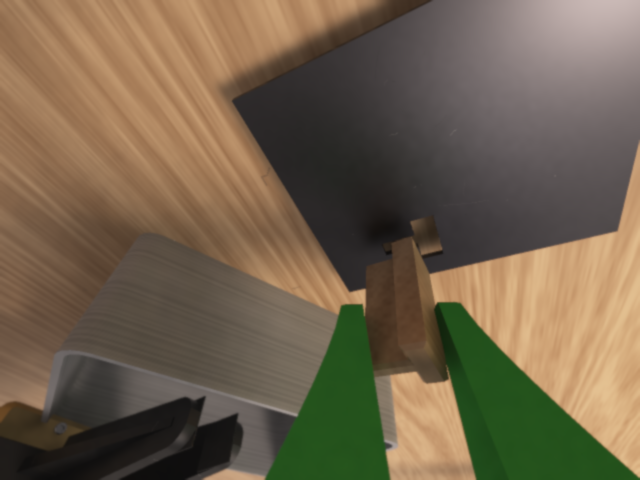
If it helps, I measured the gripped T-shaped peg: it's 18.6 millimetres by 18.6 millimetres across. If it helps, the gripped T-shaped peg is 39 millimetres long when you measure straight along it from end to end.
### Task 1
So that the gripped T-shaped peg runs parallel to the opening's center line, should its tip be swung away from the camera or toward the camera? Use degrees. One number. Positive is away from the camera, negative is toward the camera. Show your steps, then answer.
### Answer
Tip at [394, 261]
30 mm back along its center line: [399, 338]
If it were straight, that would be at [407, 341]
The difference has a component of 3.8 px toward the camera
At about 1.88 px/mm, that's 3.8 / 1.88 = 2.0 mm
Its tail end leans asin(2.0 / 30) = 4° that way, so its tip points away from the camera
Answer: -4
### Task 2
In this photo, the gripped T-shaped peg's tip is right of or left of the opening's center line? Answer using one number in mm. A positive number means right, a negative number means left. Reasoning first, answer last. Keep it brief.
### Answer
Tip at [394, 261], opening at [410, 242]
Gap along the axis ≈ 7.0 mm
Pushed straight in, it lands at [391, 247]
Its miss has a component of 19.2 px left
Scale that way ≈ 2.86 px/mm
Offset = 19.2 / 2.86 = 6.7 mm
Answer: -6.7
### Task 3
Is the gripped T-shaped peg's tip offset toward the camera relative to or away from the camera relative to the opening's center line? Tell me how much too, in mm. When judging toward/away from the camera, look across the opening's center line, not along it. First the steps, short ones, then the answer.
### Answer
Tip at [394, 261], opening at [410, 242]
Gap along the axis ≈ 7.0 mm
Pushed straight in, it lands at [391, 247]
Its miss has a component of 1.5 px away from the camera
Scale that way ≈ 1.97 px/mm
Offset = 1.5 / 1.97 = 0.8 mm
Answer: away, 0.8 mm
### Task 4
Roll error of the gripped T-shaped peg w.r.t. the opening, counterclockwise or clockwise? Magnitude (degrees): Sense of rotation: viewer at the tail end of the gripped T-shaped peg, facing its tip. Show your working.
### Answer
Across its tip, its midline runs from [372, 268] to [417, 255]
Matched to the opening, that would run from [371, 266] to [418, 256]
So it's rolled about 6° counterclockwise
Answer: counterclockwise, 6°
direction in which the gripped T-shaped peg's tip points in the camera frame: [0.13, -0.64, 0.75]
